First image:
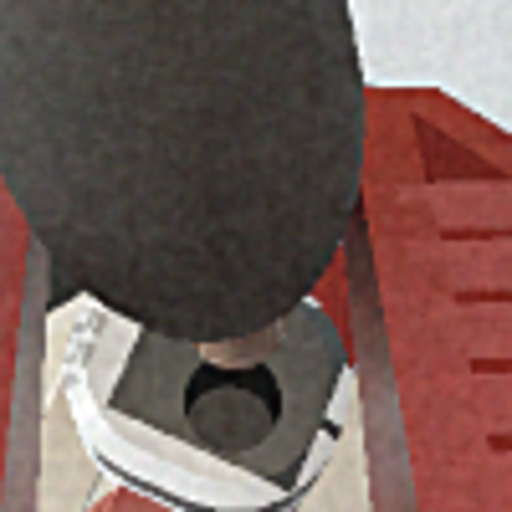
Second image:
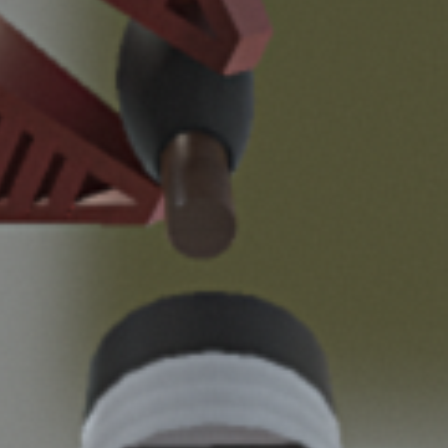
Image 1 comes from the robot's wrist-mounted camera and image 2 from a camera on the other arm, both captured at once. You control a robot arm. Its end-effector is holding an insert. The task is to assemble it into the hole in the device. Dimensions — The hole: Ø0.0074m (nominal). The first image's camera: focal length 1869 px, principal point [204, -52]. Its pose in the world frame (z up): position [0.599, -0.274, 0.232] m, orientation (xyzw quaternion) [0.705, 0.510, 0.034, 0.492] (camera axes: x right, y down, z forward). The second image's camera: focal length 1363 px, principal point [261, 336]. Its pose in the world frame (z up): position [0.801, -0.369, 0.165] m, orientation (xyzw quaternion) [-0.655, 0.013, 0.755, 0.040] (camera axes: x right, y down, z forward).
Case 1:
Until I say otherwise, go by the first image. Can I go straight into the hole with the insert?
Not yet. Tilt the insert's rear end 4.5° to the right, pivoting on its tip. Shift the insert 0.0014 m toward the bottom of the picture. Then push it straight in.
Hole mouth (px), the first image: [232, 401]
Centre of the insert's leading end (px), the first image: [236, 318]
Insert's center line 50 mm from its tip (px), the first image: [164, 57]
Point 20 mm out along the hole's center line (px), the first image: [239, 351]
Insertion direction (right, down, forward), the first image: [-0.01, 0.39, 0.92]
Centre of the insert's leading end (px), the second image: [201, 228]
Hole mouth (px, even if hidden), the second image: [190, 373]
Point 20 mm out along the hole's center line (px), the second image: [188, 241]
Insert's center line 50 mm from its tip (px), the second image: [181, 54]
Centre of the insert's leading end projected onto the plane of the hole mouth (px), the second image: [206, 381]
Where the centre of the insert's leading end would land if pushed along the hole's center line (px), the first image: [229, 382]

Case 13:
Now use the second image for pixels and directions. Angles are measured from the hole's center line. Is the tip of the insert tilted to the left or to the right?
The tip is tilted to the right.

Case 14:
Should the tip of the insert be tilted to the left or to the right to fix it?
The tip should be tilted to the left.

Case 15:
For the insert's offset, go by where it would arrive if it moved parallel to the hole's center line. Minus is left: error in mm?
1.2 mm

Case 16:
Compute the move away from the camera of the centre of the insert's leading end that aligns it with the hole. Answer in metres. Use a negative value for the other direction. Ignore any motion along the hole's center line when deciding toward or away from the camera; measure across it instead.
-0.0008
